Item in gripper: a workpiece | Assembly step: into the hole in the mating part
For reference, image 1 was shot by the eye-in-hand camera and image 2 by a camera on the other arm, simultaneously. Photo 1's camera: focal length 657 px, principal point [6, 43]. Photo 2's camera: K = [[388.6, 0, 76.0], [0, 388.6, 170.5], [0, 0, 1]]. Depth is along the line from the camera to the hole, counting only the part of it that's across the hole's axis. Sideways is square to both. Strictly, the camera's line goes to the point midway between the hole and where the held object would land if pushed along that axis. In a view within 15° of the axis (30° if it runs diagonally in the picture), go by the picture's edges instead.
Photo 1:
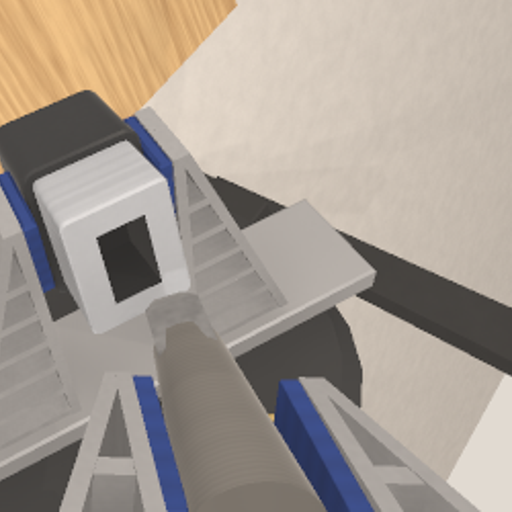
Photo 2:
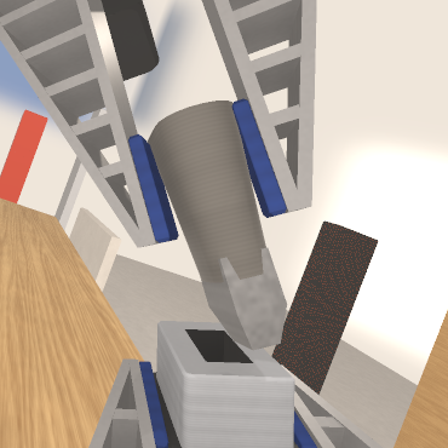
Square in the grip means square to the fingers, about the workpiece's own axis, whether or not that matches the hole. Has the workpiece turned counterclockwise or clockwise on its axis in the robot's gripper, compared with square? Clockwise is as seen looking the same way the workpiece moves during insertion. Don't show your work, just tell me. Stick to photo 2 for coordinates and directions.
Counterclockwise
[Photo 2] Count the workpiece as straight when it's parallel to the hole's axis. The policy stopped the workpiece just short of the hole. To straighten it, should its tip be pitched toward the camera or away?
Its tip should be pitched away from the camera.
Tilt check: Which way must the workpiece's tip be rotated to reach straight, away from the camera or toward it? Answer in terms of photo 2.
The tip must be rotated 6.6° away from the camera.
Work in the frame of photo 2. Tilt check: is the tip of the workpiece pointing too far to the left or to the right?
right
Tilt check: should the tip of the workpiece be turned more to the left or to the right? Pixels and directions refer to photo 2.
left
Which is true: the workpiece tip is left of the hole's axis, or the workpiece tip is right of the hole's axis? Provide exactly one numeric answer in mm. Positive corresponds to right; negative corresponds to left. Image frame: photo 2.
5.3
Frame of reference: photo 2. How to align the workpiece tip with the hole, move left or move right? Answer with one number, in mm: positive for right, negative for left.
-5.3
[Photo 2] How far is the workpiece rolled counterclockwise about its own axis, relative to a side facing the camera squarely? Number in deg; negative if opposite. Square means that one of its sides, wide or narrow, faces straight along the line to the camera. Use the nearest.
19.8
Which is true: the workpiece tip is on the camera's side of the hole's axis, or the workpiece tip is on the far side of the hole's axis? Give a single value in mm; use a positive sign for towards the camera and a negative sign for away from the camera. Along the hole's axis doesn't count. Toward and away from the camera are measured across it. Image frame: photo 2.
6.5
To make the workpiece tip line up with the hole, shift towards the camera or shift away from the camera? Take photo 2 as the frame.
Away
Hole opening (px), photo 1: [130, 260]
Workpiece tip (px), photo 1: [175, 317]
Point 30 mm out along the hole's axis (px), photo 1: [292, 482]
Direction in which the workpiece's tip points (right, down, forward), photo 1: [0.02, -0.22, 0.97]
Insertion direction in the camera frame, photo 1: [-0.29, -0.33, 0.90]
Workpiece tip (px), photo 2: [255, 342]
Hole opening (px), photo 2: [215, 344]
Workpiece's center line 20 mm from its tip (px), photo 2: [210, 199]
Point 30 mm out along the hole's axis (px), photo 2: [220, 152]
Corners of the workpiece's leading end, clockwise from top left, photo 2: [233, 340], [258, 334], [280, 343], [252, 350]
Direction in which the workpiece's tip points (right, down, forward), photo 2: [0.22, 0.95, -0.23]
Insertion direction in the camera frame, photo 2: [-0.03, 1.00, -0.01]
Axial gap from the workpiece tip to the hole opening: 3.9 mm
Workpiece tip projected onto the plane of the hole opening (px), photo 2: [255, 371]
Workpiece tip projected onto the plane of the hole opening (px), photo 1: [159, 296]
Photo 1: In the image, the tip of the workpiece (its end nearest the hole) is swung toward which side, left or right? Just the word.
right
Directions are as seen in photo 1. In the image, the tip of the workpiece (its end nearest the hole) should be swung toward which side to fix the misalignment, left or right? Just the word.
left
